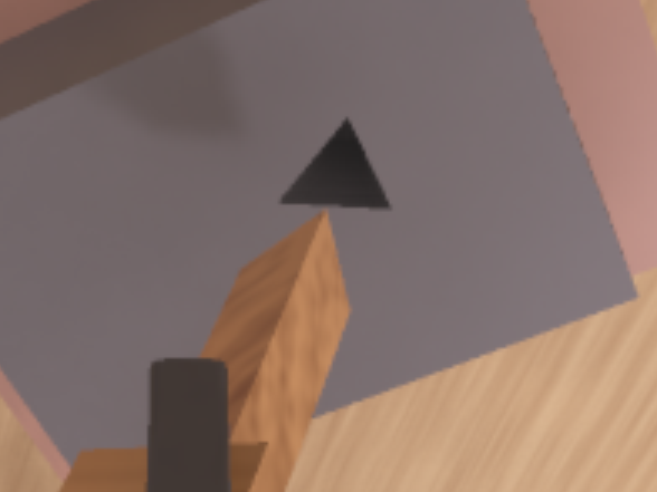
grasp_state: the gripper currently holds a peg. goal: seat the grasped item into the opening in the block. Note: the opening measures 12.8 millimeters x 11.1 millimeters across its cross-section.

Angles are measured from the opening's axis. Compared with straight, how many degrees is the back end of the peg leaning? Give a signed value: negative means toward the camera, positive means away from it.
-3°
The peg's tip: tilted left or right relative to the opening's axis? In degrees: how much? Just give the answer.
Right, 15°
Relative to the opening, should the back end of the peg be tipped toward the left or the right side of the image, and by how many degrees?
Toward the right side, 15 degrees
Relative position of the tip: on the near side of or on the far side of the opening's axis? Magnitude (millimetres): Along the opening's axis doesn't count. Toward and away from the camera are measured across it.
Far side, 1.4 mm
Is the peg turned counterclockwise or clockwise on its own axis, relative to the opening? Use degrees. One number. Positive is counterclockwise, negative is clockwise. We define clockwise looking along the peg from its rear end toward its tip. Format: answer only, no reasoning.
-11
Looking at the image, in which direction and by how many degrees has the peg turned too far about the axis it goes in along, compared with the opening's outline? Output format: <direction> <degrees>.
clockwise 11
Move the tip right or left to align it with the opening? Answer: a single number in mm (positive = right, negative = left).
4.4
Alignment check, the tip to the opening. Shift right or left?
Right
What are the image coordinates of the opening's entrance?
[339, 177]
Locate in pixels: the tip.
[307, 259]
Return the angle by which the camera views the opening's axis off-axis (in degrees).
31°
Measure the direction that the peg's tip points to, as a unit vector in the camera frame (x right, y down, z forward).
[0.27, -0.61, 0.74]
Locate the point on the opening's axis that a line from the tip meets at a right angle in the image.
[347, 242]
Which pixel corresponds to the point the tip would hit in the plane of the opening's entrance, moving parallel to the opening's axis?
[300, 193]
